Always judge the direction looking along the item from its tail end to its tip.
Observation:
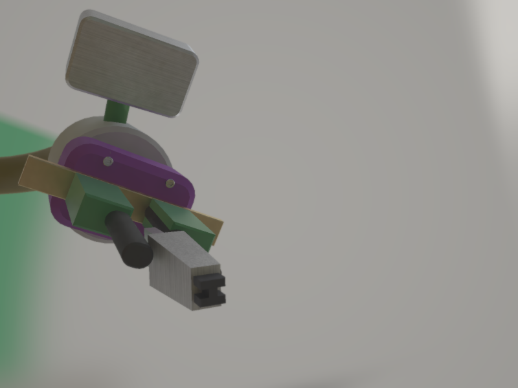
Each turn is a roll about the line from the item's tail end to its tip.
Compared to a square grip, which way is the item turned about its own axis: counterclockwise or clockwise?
Clockwise

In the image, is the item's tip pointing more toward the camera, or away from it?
Toward
